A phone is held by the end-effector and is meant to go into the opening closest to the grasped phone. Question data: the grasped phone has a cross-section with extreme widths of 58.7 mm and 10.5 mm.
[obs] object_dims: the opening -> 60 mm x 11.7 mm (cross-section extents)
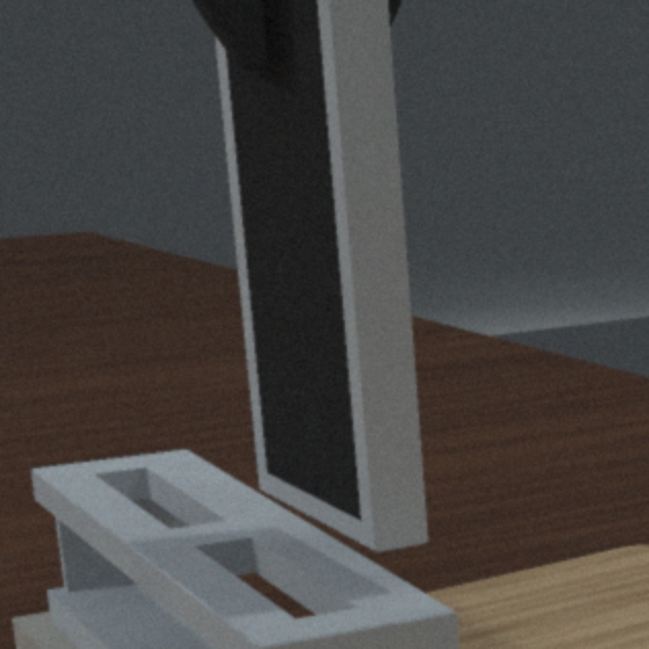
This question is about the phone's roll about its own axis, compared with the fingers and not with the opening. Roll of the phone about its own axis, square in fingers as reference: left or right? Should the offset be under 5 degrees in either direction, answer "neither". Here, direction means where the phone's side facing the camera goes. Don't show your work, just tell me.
Right
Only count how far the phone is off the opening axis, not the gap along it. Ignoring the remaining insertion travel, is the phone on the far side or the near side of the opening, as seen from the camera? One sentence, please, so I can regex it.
It is on the far side.
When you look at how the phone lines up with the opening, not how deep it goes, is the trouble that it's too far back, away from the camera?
Yes
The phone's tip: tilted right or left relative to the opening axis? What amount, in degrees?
0 degrees
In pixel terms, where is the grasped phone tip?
(340, 516)
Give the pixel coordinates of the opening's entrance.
(272, 575)
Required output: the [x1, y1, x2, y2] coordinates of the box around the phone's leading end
[264, 485, 423, 551]
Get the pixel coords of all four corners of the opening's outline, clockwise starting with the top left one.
(194, 546), (252, 537), (358, 607), (295, 619)
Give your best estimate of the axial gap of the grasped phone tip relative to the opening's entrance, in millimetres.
8.3
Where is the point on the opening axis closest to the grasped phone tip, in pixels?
(268, 533)
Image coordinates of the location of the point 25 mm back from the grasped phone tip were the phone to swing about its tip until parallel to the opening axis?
(329, 390)
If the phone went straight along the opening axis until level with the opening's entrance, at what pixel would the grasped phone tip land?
(343, 557)
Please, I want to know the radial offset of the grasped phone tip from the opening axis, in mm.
16.1
